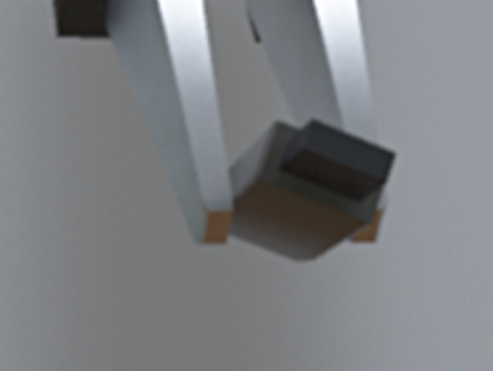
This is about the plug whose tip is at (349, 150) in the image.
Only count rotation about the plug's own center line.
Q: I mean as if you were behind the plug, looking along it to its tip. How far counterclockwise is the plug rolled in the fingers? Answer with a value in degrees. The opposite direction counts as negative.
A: +22

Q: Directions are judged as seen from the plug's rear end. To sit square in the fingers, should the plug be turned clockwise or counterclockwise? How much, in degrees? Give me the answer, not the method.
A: clockwise, 22°

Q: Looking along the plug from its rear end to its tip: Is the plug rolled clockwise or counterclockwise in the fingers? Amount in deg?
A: counterclockwise, 22°

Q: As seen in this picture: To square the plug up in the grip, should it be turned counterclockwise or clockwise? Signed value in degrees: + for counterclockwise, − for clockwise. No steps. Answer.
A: +22
